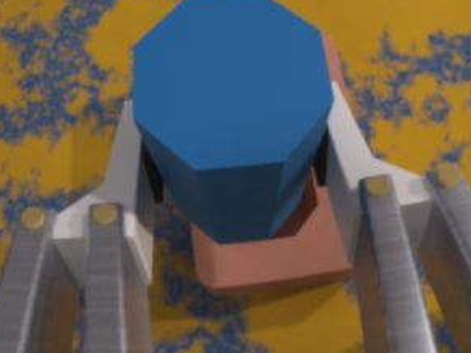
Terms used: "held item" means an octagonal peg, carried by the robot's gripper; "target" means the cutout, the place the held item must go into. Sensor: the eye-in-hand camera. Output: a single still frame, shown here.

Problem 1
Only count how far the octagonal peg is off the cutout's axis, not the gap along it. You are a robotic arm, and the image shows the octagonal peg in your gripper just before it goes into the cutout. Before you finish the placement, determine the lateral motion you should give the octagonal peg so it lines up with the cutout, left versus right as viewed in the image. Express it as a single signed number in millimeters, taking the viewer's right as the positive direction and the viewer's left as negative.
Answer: +10 mm

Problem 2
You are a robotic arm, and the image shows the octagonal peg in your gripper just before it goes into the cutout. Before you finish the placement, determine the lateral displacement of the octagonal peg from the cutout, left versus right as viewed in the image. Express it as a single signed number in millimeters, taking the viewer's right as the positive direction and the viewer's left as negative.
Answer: -10 mm

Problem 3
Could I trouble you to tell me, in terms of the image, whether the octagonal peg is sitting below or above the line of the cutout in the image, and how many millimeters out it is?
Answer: Below, 9 mm

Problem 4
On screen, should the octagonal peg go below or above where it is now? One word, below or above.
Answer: above

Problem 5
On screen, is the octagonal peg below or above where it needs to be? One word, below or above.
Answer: below
